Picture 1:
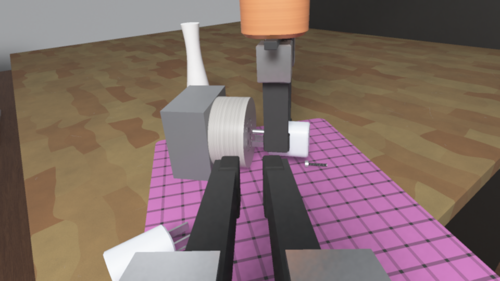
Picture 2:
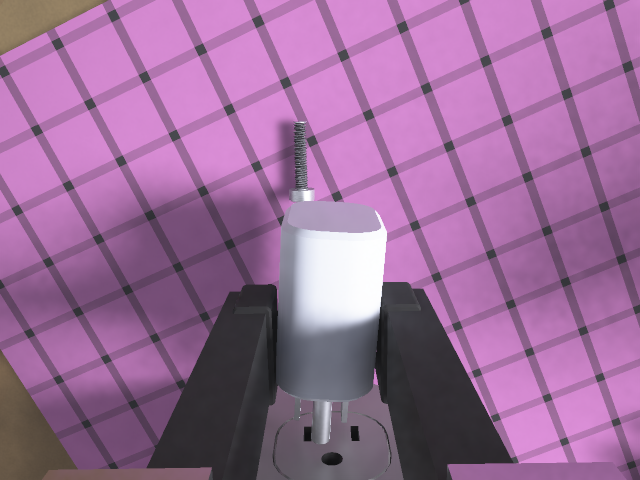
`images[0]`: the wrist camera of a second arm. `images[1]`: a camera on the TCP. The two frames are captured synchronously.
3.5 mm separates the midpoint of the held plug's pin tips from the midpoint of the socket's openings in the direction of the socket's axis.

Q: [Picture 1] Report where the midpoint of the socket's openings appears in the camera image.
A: (249, 134)

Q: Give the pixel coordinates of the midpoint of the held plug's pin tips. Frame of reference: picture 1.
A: (252, 136)

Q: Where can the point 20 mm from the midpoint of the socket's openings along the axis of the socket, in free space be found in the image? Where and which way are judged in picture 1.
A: (268, 135)

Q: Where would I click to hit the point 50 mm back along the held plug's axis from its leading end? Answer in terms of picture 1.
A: (301, 139)

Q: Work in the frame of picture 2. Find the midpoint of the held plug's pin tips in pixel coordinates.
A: (320, 426)

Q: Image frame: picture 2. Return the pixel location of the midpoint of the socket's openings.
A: (331, 444)

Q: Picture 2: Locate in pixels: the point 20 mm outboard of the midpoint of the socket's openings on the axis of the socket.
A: (330, 375)

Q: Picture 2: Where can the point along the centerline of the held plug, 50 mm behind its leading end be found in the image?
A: (331, 245)

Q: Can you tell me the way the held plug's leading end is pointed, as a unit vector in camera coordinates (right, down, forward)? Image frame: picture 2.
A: [-0.05, 0.96, 0.27]

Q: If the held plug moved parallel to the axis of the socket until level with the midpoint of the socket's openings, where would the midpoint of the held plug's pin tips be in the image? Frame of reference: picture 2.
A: (320, 438)

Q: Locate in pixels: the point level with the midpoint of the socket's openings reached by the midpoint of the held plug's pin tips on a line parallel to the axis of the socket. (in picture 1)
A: (249, 136)

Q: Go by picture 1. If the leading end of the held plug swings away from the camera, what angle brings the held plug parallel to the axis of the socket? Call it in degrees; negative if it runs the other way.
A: -4

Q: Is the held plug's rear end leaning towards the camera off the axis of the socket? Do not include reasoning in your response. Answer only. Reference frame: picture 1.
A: Yes

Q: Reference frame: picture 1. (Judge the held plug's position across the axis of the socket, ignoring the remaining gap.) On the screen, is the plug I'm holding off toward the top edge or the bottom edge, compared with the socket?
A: bottom

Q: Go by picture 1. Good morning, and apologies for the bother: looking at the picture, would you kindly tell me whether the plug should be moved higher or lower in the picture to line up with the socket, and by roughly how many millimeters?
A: Higher, by 1.3 mm

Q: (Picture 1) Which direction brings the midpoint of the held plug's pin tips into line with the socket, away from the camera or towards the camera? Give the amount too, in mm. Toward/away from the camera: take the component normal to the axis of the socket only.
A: Towards, 4.0 mm

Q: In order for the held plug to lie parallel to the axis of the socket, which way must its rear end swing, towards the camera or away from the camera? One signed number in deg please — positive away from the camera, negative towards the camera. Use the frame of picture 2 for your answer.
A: +1

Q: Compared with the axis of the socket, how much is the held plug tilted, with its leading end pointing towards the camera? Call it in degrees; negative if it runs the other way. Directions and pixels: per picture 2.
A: -1
